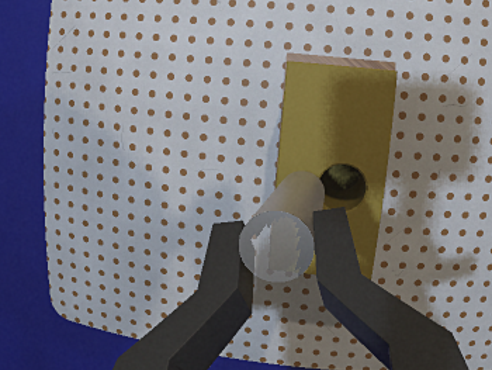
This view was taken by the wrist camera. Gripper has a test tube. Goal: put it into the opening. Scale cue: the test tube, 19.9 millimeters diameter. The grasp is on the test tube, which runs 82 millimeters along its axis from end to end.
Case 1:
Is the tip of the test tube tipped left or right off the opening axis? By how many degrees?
Right, 1°

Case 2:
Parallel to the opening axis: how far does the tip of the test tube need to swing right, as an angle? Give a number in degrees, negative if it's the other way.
-1

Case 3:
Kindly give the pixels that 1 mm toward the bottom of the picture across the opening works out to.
2.2

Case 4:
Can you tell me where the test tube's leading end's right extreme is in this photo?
(322, 193)

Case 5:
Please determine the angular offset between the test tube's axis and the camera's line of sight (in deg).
11°

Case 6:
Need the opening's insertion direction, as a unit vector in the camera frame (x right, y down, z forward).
[0.11, -0.01, 0.99]

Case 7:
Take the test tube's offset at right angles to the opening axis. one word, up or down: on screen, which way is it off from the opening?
down

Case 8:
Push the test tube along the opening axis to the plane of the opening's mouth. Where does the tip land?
(301, 192)

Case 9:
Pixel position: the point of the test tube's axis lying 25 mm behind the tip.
(296, 204)

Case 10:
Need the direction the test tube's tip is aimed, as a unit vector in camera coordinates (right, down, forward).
[0.12, 0.08, 0.99]

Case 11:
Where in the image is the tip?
(301, 193)

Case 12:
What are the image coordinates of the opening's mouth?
(341, 188)

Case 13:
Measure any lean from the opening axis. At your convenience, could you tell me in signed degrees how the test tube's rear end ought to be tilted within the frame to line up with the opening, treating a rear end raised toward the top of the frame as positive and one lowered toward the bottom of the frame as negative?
-5°
